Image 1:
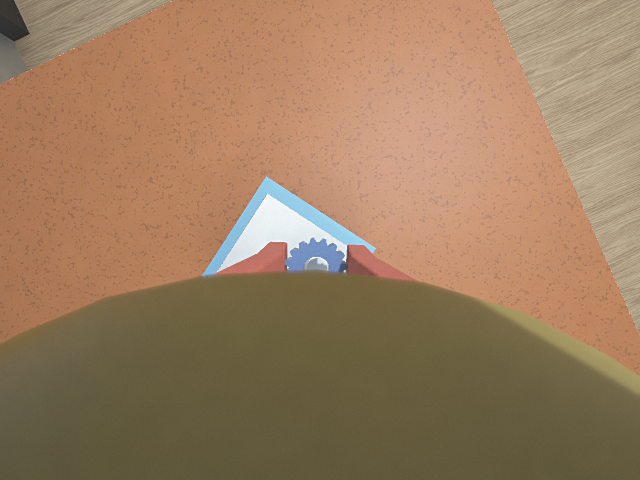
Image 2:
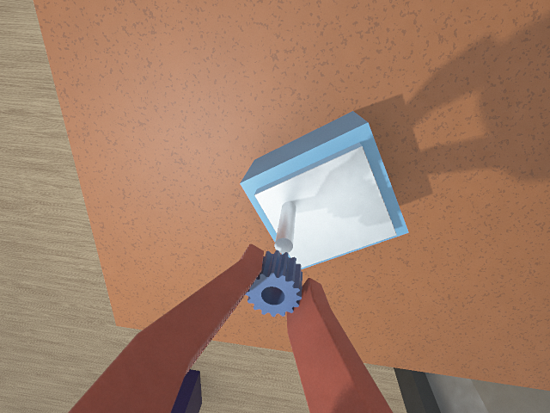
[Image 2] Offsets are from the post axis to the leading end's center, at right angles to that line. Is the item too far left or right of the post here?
left
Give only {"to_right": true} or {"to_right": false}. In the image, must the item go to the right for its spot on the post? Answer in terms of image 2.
{"to_right": true}
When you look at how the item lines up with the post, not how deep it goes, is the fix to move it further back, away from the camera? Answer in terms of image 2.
No
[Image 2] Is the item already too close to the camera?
No
